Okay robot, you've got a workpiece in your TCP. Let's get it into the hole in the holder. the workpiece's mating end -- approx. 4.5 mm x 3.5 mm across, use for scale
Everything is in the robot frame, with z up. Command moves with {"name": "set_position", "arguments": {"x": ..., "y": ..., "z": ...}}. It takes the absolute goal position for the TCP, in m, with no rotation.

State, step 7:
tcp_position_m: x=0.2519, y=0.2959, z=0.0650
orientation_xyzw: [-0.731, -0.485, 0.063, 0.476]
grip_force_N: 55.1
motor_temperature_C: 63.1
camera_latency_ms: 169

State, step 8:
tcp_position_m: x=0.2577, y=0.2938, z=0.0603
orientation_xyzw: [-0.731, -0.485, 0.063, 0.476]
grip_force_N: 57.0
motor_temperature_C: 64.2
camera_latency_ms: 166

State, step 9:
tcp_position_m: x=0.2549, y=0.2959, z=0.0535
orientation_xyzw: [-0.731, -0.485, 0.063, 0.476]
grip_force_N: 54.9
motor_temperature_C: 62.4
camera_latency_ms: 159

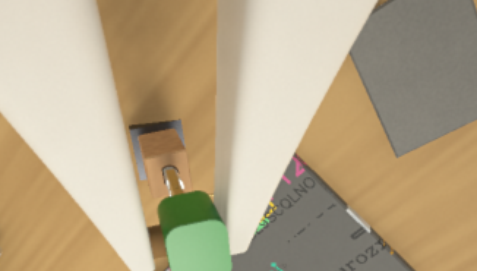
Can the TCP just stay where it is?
{"name": "set_position", "arguments": {"x": 0.2549, "y": 0.2959, "z": 0.0535}}
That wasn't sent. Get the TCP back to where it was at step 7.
{"name": "set_position", "arguments": {"x": 0.2519, "y": 0.2959, "z": 0.0650}}
